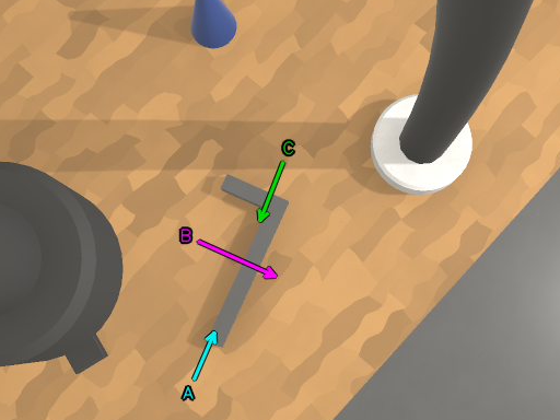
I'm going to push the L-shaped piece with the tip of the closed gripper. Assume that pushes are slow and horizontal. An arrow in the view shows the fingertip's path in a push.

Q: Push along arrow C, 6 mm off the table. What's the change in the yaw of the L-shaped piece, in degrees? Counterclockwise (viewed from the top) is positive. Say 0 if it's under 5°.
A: 0
